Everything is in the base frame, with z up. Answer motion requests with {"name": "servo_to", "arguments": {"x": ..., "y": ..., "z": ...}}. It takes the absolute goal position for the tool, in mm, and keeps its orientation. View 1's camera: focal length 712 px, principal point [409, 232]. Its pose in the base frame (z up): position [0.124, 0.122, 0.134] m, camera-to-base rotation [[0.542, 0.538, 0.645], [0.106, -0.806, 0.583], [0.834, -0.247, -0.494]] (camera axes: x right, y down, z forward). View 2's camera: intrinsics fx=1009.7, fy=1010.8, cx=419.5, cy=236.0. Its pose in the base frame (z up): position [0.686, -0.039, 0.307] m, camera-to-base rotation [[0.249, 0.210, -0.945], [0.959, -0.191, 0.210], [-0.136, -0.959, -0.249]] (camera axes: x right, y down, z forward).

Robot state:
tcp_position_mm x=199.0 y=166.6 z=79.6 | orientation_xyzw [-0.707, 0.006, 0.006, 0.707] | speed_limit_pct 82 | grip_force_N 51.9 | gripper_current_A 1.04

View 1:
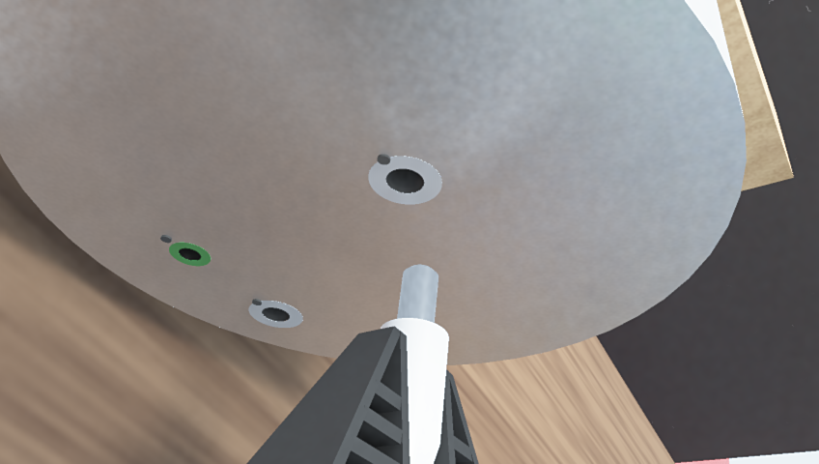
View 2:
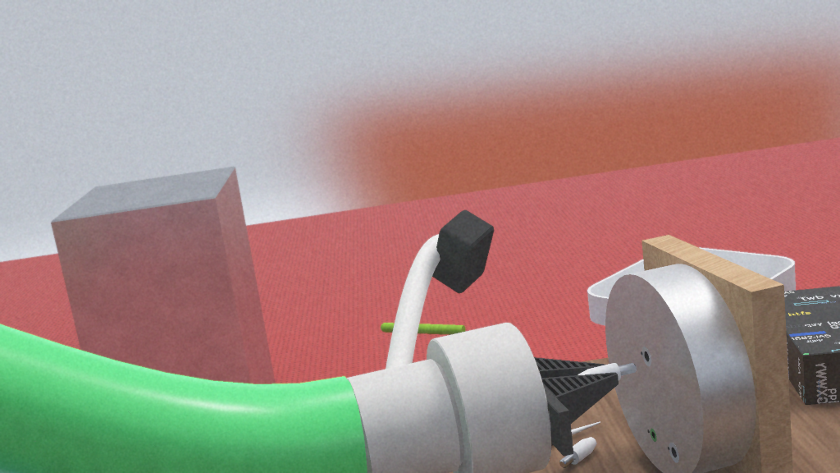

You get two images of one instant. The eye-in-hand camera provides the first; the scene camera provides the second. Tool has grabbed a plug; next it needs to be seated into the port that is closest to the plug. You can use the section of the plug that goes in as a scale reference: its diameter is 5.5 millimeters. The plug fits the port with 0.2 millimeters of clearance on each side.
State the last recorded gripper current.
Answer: 1.04 A
